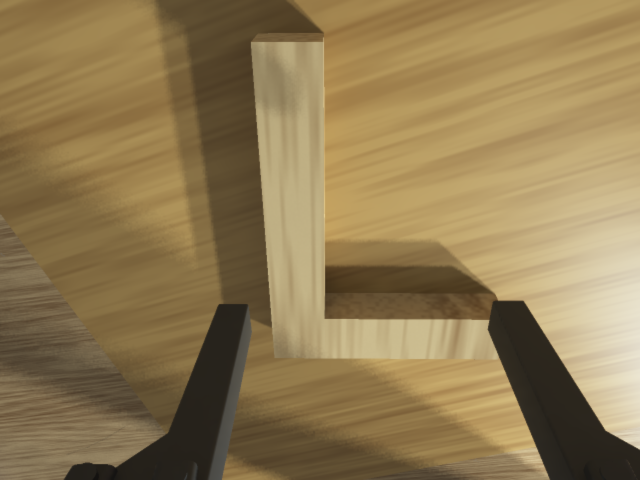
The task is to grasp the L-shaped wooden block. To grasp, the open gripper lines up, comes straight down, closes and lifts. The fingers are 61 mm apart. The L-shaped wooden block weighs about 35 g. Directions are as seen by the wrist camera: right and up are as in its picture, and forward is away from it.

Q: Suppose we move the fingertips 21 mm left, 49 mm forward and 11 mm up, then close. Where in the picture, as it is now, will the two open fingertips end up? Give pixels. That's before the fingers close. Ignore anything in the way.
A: (211, 267) and (383, 264)

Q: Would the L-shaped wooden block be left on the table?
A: No

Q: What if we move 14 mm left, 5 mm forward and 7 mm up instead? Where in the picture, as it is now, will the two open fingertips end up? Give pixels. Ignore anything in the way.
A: (201, 289) and (430, 286)

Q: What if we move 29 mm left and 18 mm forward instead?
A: (161, 309) and (370, 306)

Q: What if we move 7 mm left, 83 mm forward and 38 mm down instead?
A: (261, 376) and (405, 375)

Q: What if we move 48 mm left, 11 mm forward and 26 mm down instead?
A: (84, 404) and (302, 403)

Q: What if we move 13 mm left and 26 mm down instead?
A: (198, 419) and (437, 418)

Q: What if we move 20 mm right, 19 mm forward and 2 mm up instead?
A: (328, 303) and (538, 300)

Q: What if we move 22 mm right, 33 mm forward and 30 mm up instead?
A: (332, 210) and (522, 207)

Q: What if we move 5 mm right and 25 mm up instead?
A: (270, 223) and (510, 219)
